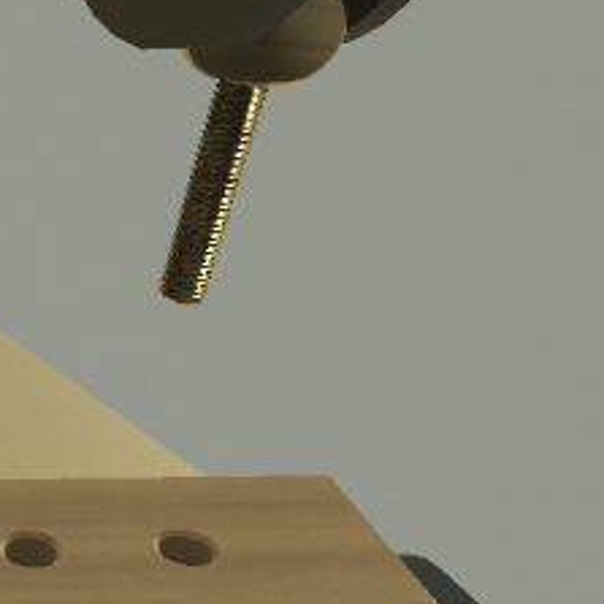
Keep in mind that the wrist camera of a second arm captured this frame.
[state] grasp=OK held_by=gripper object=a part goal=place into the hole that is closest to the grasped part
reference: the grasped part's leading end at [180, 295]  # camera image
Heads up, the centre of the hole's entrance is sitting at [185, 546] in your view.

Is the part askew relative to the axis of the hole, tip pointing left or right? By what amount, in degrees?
Left, 10.0°
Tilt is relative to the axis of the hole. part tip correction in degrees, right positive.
10.0
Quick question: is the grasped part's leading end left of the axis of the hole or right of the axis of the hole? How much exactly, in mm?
Left, 2.3 mm
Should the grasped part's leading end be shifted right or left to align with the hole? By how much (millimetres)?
Right, 2.3 mm
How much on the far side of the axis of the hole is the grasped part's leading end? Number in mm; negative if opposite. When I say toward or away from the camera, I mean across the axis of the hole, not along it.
-1.2
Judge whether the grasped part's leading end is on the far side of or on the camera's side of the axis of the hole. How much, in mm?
Camera's side, 1.2 mm
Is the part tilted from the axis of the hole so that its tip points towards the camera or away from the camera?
Away
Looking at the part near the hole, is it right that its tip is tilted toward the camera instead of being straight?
No
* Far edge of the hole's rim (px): [186, 532]
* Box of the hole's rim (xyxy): [158, 531, 213, 562]
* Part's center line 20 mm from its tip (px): [245, 72]
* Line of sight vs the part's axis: 63.6°
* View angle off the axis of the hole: 57.4°
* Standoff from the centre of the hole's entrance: 25.7 mm
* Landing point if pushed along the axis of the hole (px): [159, 549]
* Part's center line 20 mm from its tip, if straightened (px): [199, 61]
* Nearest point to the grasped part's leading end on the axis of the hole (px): [209, 292]
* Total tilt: 12.4°
